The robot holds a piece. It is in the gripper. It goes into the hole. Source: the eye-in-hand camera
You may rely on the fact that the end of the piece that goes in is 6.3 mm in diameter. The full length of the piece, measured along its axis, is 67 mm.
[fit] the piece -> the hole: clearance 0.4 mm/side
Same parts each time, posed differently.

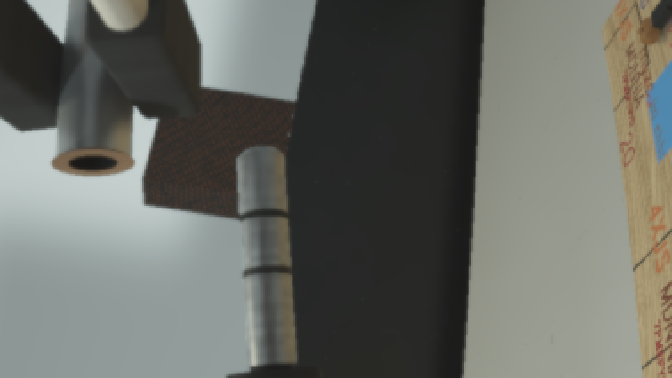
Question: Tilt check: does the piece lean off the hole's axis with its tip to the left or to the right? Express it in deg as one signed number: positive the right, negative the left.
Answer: -2

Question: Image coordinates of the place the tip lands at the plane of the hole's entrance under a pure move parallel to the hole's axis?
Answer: [260, 146]

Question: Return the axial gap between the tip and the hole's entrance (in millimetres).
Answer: 0.8 mm

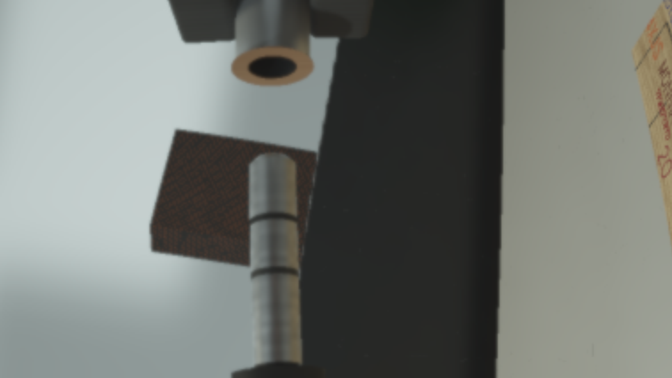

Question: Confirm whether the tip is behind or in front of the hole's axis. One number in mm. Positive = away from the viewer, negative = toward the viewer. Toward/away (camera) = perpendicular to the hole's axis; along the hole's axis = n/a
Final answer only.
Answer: -0.1

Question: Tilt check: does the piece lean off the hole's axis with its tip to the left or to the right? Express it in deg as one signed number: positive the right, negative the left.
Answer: 0

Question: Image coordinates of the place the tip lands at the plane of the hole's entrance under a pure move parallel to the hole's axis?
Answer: [272, 67]

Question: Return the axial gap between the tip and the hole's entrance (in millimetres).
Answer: 14.8 mm

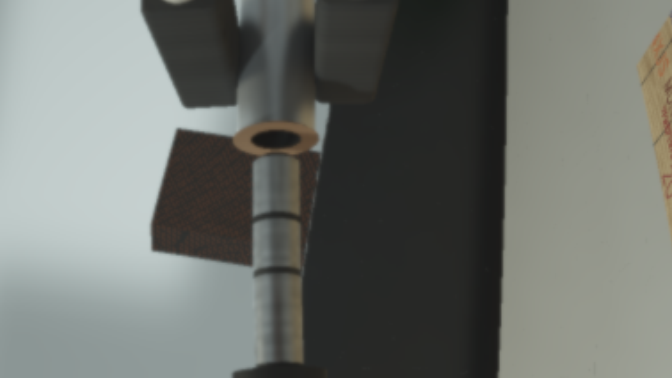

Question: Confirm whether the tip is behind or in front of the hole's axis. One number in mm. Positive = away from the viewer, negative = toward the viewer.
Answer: 0.0

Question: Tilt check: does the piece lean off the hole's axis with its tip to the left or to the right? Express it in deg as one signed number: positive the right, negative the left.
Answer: 0

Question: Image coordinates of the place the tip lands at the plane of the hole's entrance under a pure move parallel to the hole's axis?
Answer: [276, 139]

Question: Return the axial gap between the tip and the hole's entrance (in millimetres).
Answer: 2.8 mm

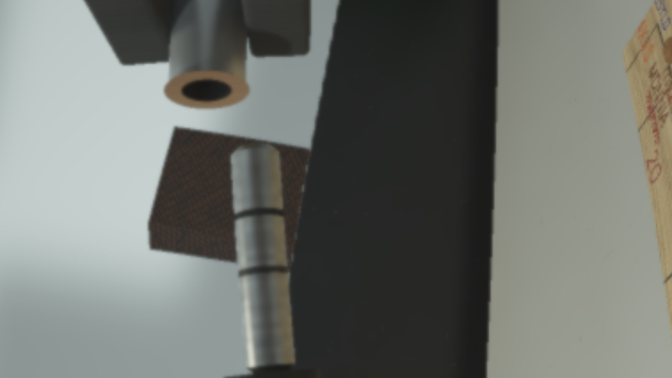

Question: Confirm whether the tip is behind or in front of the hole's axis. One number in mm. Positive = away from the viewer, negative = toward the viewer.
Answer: -3.1

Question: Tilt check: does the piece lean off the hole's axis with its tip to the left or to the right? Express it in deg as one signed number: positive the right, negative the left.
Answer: -4

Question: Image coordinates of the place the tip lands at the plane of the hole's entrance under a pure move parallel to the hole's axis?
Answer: [255, 80]

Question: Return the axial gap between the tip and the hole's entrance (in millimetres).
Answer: 10.3 mm

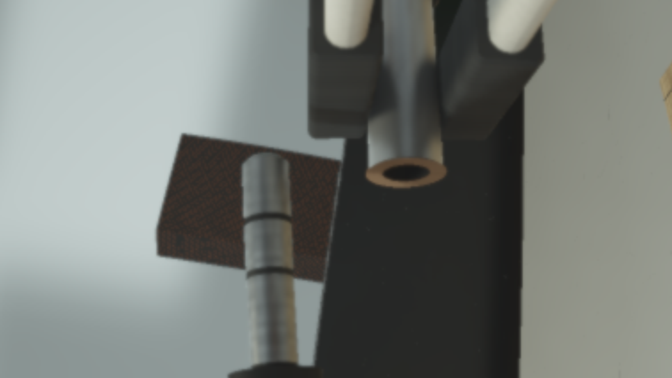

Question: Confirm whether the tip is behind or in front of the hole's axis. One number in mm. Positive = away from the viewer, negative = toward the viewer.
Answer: -8.9

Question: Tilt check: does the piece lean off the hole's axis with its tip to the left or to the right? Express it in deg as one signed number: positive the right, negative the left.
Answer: -2

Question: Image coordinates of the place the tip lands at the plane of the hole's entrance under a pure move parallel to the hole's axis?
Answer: [265, 154]

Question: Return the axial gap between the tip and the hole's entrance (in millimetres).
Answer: 0.7 mm

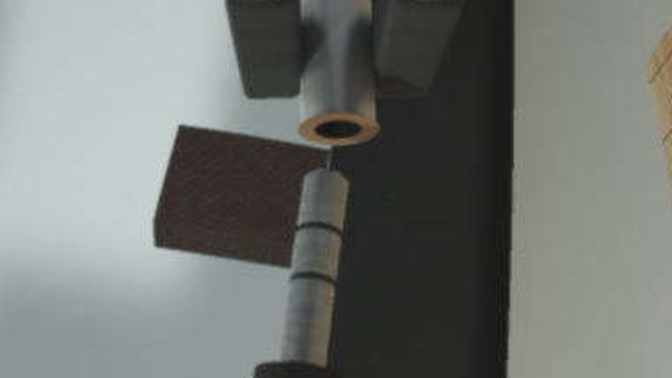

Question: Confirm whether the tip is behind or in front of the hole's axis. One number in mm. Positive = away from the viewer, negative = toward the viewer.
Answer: -0.2

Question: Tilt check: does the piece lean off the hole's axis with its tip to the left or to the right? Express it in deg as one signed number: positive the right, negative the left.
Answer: +8

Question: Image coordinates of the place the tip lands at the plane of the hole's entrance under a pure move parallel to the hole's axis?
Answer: [326, 129]

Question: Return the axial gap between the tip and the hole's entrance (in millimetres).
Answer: 7.5 mm

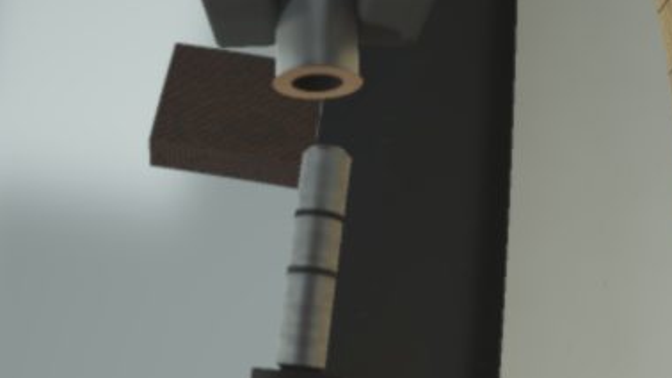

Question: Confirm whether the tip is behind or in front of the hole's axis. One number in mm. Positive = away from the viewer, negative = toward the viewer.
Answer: +0.8

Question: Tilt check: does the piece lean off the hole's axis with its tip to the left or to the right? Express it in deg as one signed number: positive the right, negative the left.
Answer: +8

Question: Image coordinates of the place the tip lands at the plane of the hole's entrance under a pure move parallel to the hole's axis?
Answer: [327, 84]

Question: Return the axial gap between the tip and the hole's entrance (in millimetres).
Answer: 9.5 mm
